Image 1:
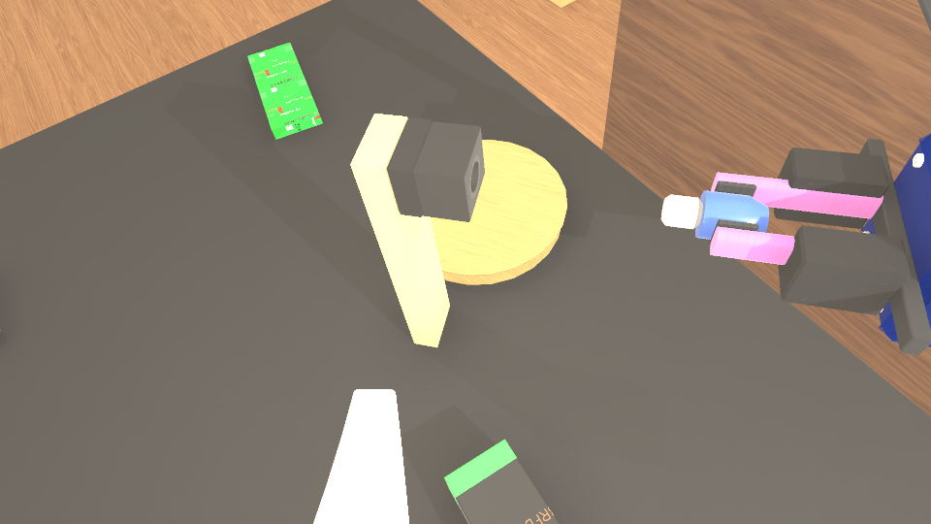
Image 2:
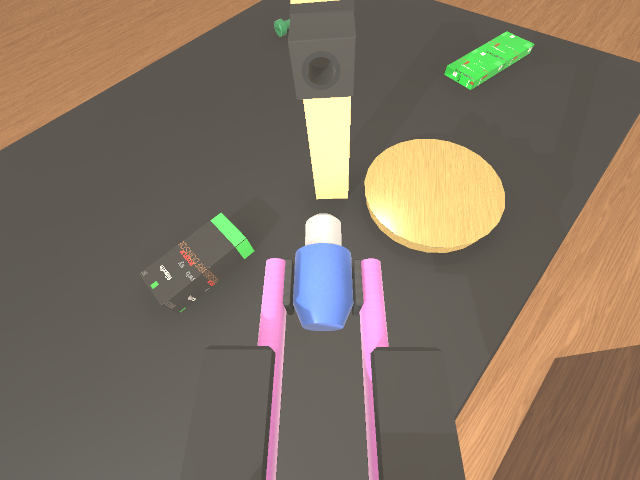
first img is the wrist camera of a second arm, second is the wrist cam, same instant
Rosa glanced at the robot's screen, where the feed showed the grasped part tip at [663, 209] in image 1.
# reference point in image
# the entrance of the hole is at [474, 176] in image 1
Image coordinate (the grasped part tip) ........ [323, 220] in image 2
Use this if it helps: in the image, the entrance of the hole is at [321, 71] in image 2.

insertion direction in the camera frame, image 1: [-0.97, -0.15, 0.21]
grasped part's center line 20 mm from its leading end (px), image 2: [323, 272]
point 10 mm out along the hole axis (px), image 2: [320, 85]
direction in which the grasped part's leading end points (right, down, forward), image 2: [0.01, -0.88, 0.47]
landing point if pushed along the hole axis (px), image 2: [323, 85]
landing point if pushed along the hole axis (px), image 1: [476, 186]
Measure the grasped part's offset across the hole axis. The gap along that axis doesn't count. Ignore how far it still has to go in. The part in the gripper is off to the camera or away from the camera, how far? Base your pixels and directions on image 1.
Away from the camera, 5.8 mm.
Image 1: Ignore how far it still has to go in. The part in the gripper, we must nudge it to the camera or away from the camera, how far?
To the camera, 5.8 mm.
